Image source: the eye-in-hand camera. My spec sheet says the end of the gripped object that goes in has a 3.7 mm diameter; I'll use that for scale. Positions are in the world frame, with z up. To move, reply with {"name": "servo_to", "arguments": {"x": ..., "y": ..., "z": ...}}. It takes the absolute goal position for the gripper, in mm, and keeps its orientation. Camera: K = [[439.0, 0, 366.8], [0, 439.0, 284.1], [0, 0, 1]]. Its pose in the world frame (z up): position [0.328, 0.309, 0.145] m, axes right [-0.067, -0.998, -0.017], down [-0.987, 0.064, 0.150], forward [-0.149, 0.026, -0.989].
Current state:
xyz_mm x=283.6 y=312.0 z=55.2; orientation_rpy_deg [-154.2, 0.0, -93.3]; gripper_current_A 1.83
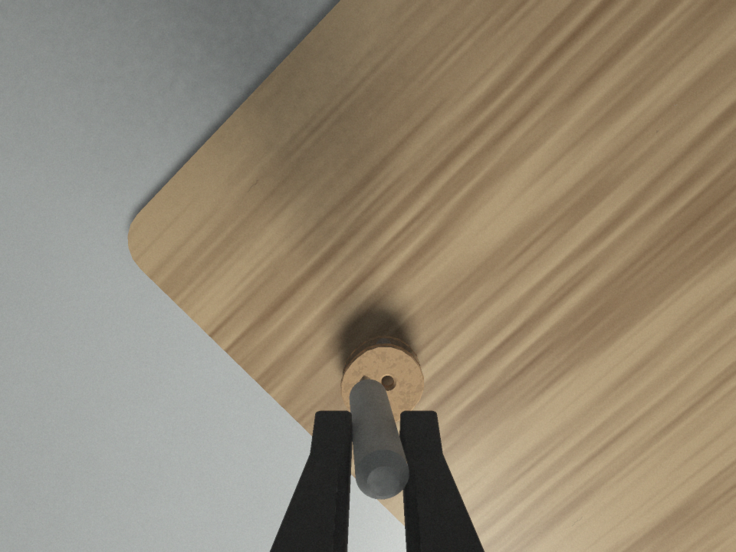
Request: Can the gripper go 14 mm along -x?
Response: {"name": "servo_to", "arguments": {"x": 269.6, "y": 312.0, "z": 55.2}}

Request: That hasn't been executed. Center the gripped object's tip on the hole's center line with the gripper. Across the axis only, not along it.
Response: {"name": "servo_to", "arguments": {"x": 277.1, "y": 305.3, "z": 55.2}}
